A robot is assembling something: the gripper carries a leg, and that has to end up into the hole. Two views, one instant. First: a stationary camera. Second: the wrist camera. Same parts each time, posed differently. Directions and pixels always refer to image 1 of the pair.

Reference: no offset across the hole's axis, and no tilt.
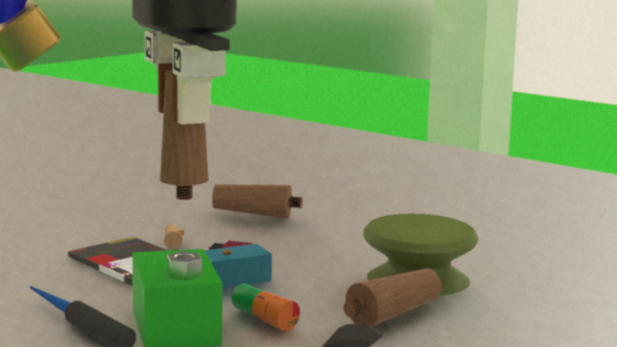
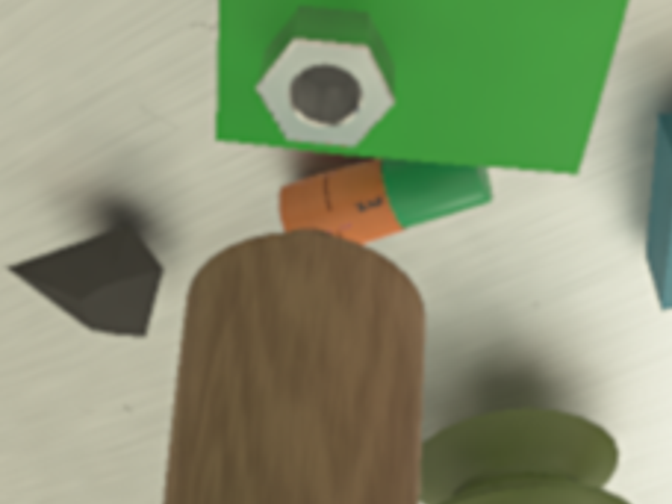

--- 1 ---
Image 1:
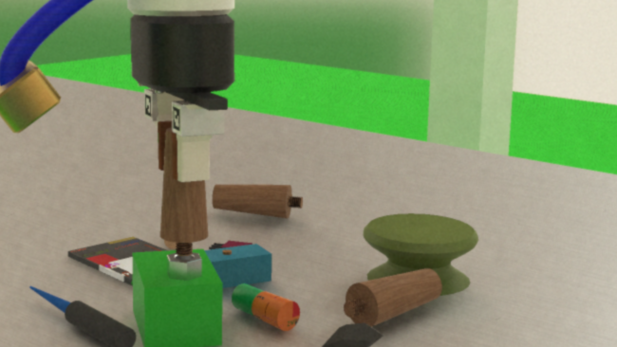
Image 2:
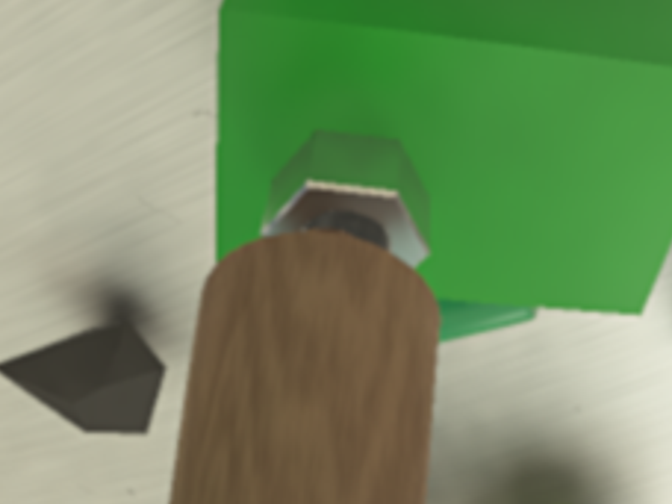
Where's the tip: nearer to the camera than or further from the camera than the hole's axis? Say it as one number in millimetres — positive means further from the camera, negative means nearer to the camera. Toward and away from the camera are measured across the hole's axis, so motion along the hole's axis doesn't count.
-2
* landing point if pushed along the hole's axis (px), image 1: (184, 257)
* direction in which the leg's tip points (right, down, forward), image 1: [-0.02, 0.98, 0.21]

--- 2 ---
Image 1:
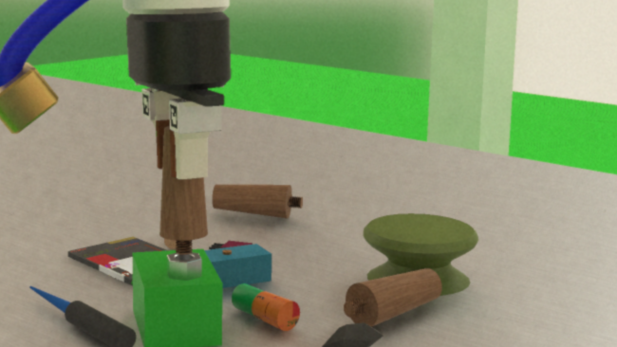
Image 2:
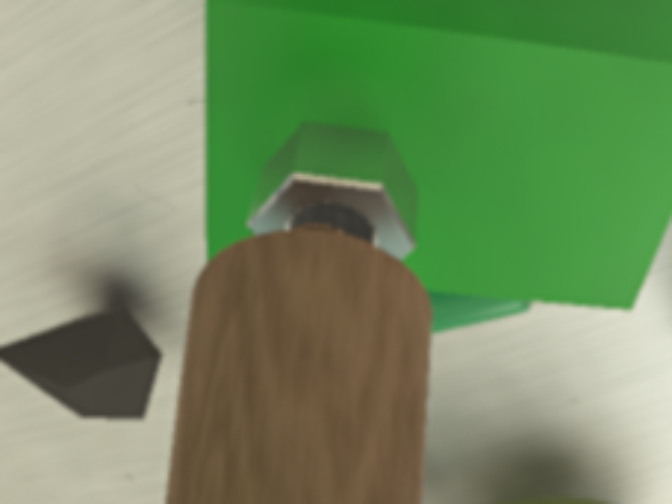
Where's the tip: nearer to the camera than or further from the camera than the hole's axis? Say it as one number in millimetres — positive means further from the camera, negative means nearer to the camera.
-1
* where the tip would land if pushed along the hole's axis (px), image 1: (184, 257)
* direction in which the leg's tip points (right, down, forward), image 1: [0.00, 0.98, 0.18]

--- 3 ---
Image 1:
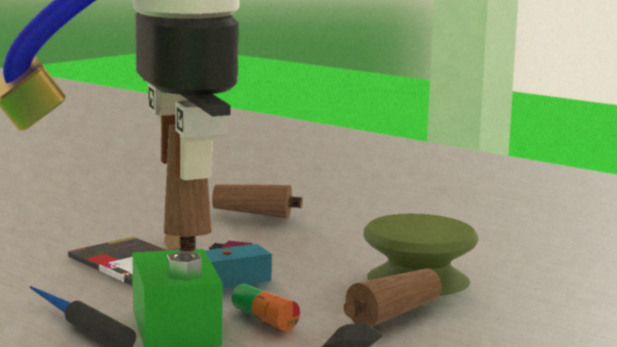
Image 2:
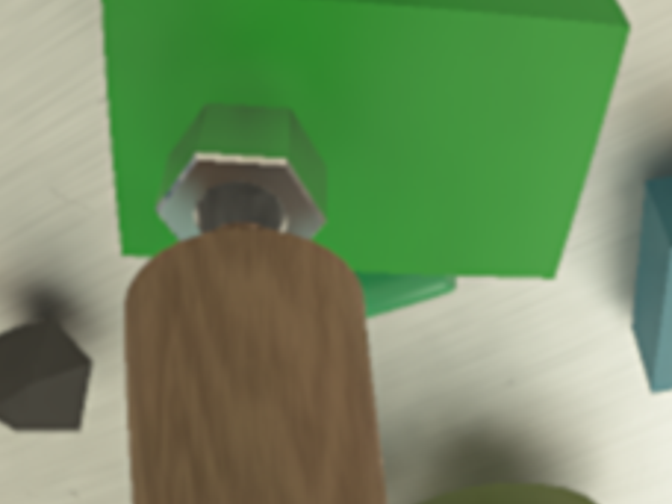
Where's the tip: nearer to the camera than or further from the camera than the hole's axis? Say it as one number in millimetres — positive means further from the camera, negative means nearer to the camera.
1
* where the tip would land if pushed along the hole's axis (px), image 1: (187, 256)
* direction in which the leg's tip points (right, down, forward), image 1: [0.00, 1.00, 0.10]

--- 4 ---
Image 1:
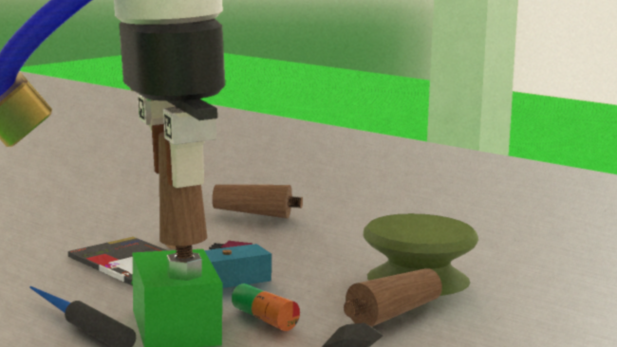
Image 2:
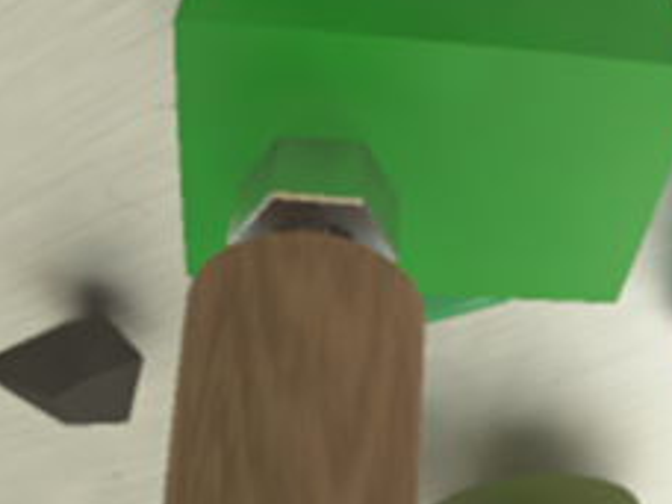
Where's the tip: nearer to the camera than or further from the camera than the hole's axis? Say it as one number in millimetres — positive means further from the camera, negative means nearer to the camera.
0
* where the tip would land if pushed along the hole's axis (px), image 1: (184, 256)
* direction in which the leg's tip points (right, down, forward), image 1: [0.04, 0.97, 0.24]
